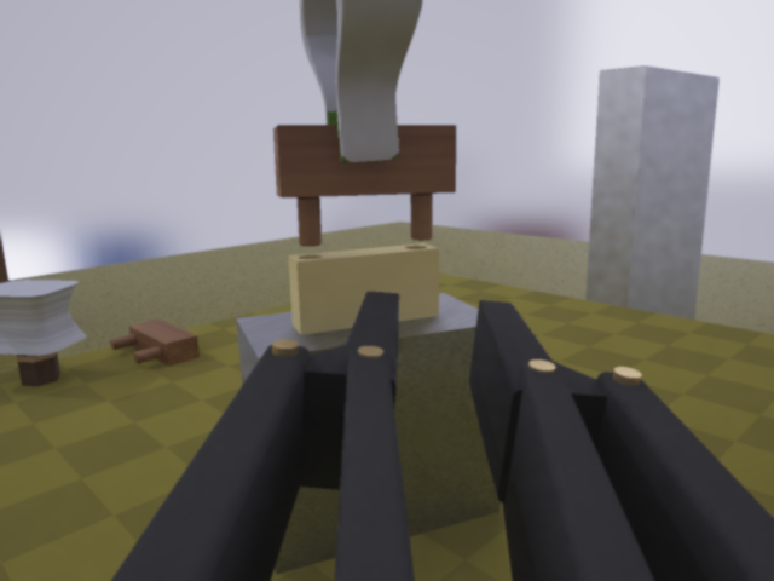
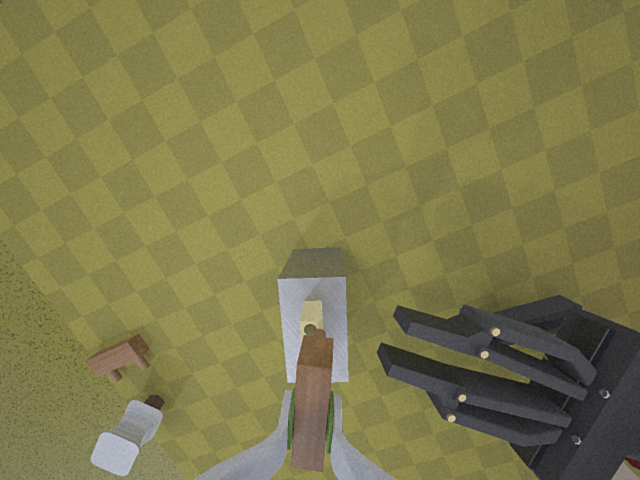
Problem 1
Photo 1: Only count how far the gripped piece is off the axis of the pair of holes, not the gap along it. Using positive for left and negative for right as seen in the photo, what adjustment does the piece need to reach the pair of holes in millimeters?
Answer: +1 mm
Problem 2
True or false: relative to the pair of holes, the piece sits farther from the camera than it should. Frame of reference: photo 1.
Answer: False
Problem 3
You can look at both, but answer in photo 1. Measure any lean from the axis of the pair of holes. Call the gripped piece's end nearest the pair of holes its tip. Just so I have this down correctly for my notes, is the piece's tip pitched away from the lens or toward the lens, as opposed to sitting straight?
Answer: Toward
